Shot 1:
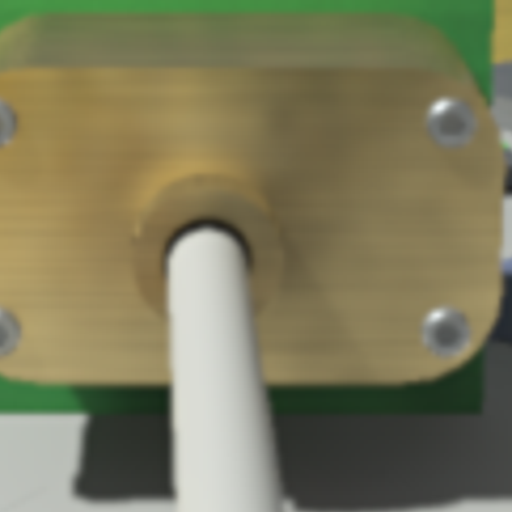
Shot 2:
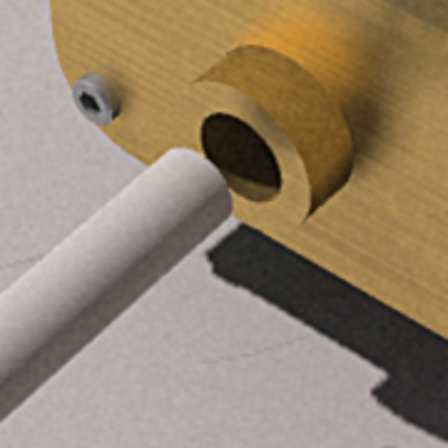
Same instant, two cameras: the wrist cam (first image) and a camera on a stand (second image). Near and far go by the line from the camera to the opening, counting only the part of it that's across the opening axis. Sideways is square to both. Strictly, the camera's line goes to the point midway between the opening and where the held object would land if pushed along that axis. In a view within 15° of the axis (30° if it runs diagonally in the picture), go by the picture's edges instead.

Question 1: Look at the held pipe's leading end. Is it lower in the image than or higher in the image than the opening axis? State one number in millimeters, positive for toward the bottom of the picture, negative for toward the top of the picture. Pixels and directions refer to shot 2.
-0.5

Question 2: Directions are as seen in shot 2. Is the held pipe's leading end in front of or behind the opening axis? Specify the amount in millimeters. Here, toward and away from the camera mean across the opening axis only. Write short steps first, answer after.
Shot 2: tip at (197, 185), opening at (240, 158)
Shot 1: tip at (207, 268), opening at (207, 261)
Let g be the gap along the axis, d the offset away from shot 2's camera, and s the offset downward in shot 2
s ≈ -0.5 mm
In shot 2 it looks 4.1 mm out along the axis: 0.83 g + 0.56 d = 4.1
In shot 1 it looks 0.7 mm out along the axis: 0.29 g + 0.8 d + 0.53 s = 0.7
Solving: g = 5.5 mm, d = -0.8 mm
Final answer: in front, 0.8 mm

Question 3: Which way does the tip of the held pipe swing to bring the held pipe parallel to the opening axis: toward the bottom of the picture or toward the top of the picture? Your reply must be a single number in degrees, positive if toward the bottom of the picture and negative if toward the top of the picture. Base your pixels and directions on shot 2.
1

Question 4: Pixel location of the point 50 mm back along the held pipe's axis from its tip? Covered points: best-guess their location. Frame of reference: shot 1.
(226, 466)

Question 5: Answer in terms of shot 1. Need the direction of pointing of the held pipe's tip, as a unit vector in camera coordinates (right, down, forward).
[-0.05, -0.20, 0.98]

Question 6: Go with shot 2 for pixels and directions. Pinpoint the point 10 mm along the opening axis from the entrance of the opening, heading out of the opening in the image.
(160, 224)

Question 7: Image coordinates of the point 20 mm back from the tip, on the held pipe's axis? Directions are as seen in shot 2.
(34, 328)

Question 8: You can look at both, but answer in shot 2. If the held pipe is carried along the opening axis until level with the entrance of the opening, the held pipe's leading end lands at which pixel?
(240, 149)

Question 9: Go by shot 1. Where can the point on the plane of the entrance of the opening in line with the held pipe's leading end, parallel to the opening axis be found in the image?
(207, 251)

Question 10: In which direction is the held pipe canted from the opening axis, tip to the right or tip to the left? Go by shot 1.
left
